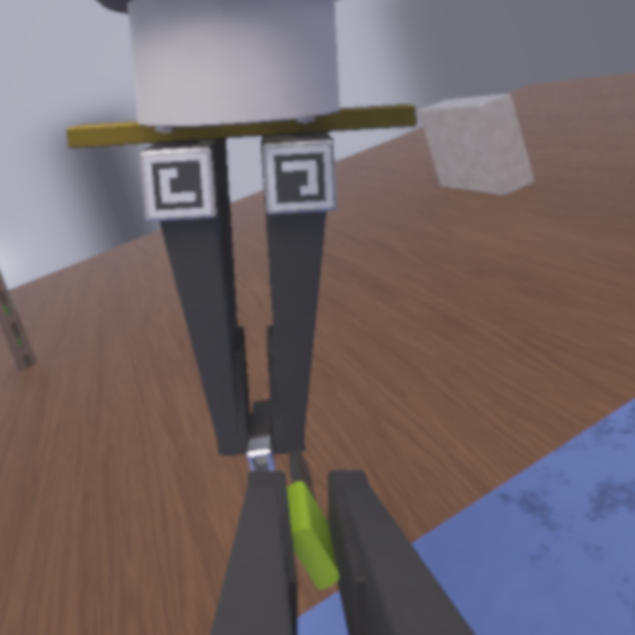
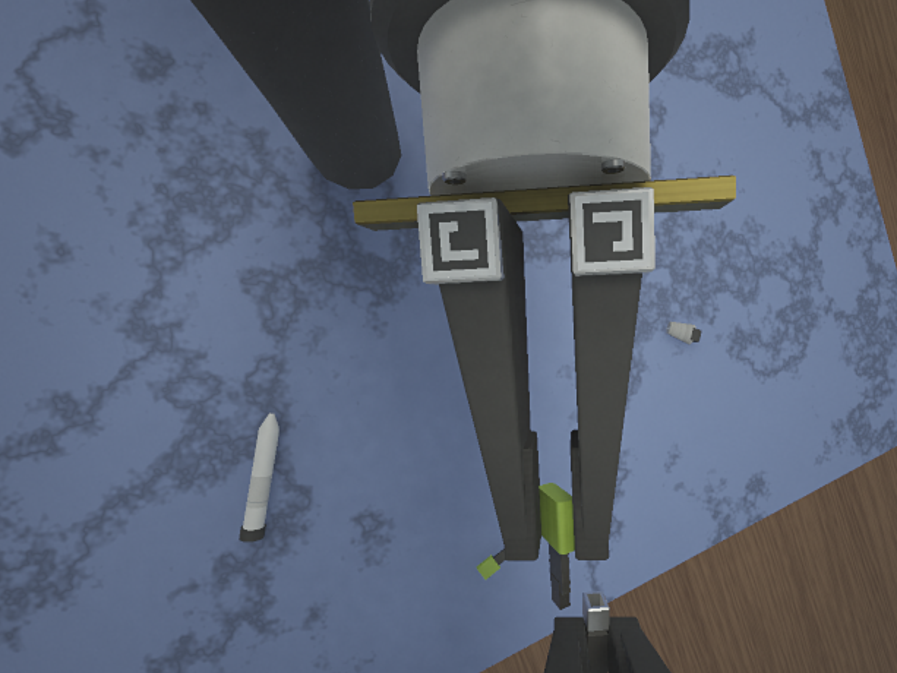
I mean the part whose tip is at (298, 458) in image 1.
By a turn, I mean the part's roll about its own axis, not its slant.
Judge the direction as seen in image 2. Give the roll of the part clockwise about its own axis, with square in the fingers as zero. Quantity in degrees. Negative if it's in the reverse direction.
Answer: -31.4

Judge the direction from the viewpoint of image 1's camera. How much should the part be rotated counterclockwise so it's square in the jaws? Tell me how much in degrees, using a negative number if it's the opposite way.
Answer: -31.4
